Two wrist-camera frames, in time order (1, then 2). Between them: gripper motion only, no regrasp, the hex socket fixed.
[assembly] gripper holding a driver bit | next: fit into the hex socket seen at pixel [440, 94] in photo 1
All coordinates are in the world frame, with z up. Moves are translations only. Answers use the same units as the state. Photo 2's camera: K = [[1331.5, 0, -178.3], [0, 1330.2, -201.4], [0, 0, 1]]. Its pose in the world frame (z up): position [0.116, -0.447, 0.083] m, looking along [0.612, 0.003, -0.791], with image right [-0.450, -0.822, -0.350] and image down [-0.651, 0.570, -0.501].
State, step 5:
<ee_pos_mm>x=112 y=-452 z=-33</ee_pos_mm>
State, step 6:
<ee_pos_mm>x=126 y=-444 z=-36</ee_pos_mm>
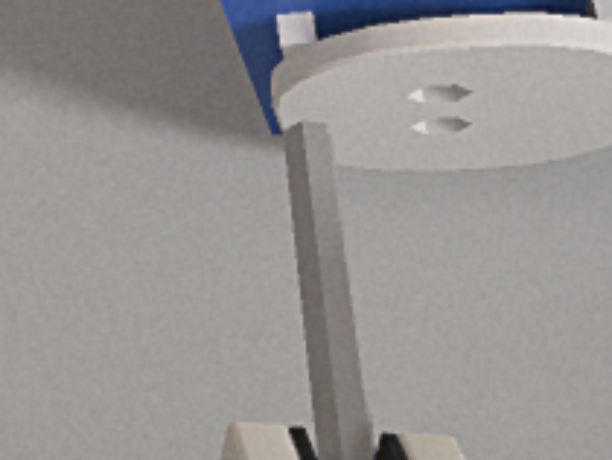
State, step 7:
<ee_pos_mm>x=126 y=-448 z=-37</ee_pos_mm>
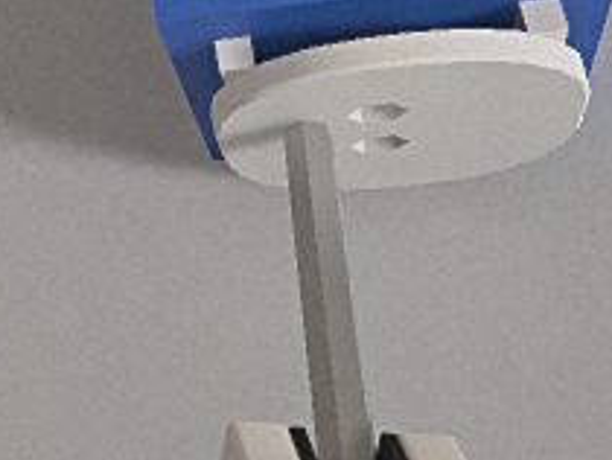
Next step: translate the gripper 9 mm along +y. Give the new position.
x=126 y=-439 z=-37
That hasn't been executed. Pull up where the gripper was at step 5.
x=112 y=-452 z=-33
